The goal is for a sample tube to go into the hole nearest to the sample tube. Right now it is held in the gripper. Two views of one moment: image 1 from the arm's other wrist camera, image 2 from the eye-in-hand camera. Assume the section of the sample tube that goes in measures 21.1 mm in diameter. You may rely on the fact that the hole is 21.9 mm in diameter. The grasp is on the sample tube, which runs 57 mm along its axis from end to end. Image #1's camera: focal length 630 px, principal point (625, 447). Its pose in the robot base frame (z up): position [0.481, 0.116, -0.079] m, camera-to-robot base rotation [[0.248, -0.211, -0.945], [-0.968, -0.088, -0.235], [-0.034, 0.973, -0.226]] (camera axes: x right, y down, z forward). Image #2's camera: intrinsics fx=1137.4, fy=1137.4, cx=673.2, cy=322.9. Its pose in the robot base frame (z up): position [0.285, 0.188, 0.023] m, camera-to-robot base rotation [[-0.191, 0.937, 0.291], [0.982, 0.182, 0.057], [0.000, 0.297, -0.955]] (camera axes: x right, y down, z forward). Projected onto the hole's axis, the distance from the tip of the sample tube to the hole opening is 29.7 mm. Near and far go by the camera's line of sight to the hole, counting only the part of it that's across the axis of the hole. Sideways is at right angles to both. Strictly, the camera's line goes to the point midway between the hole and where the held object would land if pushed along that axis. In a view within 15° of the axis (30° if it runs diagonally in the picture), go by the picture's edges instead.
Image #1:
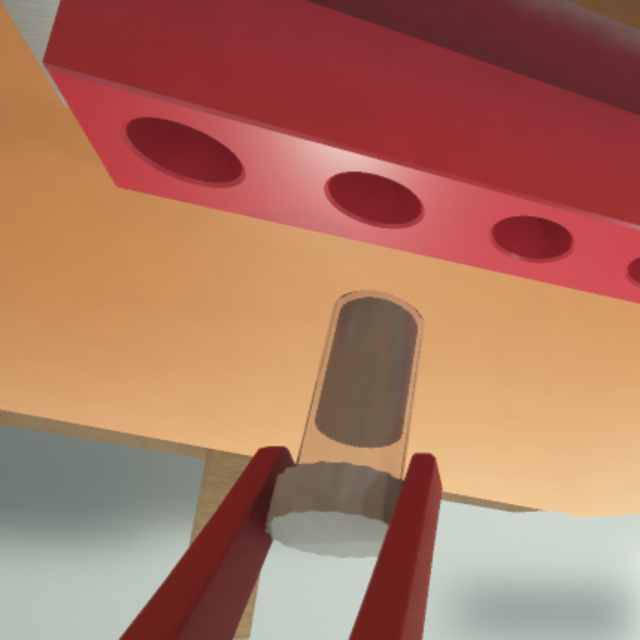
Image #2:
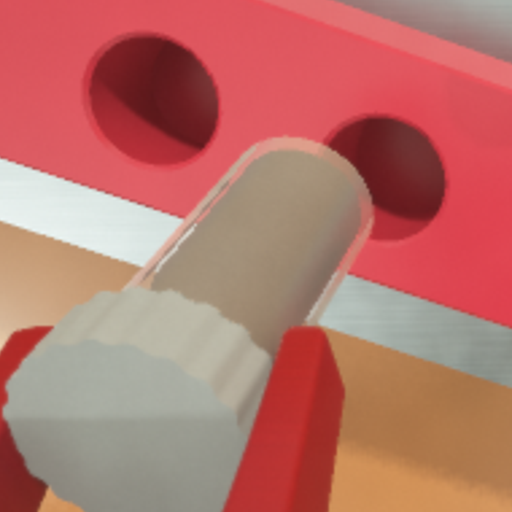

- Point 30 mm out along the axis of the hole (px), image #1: (360, 313)
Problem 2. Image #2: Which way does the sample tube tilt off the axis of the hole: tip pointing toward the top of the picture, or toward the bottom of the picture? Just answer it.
Up
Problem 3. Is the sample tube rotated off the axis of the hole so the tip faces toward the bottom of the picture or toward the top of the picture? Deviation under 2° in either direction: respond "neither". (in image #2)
Up
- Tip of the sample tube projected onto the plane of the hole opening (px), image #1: (394, 209)
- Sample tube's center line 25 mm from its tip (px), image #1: (363, 403)
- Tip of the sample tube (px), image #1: (380, 317)
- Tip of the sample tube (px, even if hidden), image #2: (304, 200)
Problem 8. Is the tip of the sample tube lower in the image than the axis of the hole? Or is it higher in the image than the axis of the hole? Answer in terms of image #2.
Higher
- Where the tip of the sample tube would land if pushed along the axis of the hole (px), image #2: (357, 166)
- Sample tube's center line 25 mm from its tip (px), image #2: (240, 287)
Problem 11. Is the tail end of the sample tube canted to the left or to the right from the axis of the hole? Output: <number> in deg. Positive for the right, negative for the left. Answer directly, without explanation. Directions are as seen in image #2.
-3
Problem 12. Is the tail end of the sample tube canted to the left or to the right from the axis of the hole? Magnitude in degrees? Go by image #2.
Left, 3°
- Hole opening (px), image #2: (381, 181)
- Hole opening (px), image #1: (375, 202)
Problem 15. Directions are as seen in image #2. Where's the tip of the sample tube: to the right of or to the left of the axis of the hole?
Left
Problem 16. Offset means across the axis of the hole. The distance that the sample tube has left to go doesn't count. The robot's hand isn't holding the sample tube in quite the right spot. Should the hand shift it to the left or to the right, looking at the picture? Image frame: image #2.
It should shift it to the right.
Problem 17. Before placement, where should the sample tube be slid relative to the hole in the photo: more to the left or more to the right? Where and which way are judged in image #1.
It should be slid more to the left.
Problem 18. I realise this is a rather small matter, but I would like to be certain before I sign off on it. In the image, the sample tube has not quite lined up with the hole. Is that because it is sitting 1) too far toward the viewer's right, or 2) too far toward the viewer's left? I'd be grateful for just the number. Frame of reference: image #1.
1
